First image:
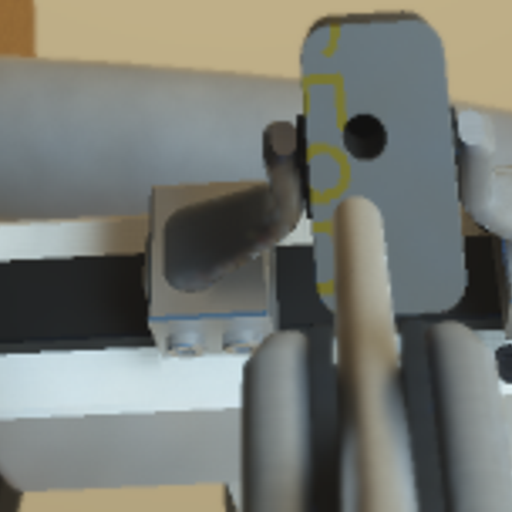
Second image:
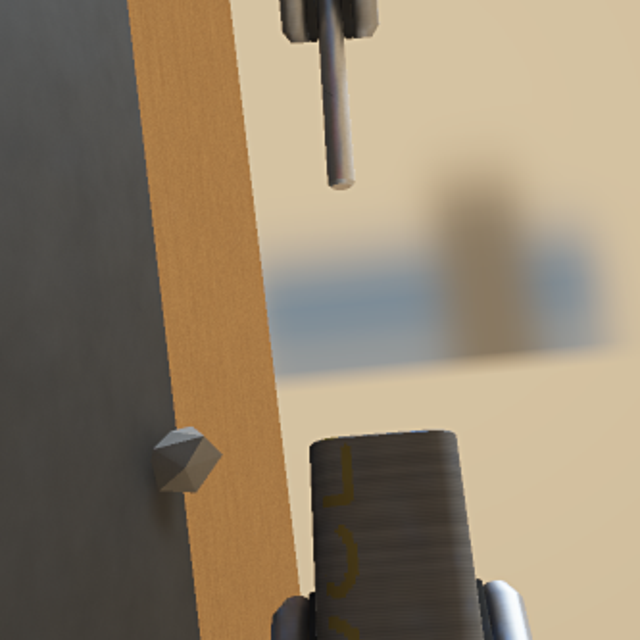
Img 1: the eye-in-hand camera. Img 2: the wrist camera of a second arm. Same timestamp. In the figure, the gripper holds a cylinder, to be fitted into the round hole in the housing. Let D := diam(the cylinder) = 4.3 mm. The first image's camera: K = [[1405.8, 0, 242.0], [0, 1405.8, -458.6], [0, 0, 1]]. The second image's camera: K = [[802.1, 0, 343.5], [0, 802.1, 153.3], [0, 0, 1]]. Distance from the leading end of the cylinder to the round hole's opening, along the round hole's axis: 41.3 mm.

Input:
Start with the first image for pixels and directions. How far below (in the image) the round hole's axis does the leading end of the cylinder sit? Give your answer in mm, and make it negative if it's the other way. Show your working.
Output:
Tip at (356, 219), round hole at (364, 137)
Gap along the axis ≈ 41.3 mm
Pushed straight in, it lands at (353, 149)
Its miss has a component of 12.0 px down in the image
Scale that way ≈ 9.48 px/mm
Offset = 12.0 / 9.48 = 1.3 mm
Final answer: 1.3
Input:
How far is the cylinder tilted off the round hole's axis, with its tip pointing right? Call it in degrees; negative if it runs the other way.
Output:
-1
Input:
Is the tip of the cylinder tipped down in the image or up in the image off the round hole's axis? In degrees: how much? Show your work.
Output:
Tip at (356, 219)
30 mm back along its center line: (371, 403)
If it were straight, that would be at (360, 309)
The difference has a component of 96.0 px down in the image
At about 17.32 px/mm, that's 96.0 / 17.32 = 5.5 mm
Its back end leans asin(5.5 / 30) = 11° that way, so its tip points up in the image
Final answer: Up, 11°
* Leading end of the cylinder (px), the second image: (341, 186)
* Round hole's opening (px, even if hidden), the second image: (371, 467)
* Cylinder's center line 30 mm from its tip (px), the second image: (329, 19)
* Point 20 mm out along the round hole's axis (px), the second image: (360, 319)
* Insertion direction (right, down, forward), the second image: [0.06, 0.84, -0.54]
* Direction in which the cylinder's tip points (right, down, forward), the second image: [0.07, 0.93, -0.37]
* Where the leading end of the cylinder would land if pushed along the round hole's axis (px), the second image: (361, 466)
